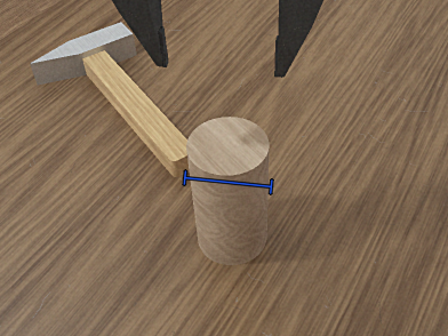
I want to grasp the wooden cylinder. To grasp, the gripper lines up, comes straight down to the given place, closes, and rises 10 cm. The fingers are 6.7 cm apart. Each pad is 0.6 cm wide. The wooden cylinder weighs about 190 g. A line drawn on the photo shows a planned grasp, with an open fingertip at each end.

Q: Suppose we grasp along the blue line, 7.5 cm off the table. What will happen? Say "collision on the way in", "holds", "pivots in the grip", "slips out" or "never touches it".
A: holds
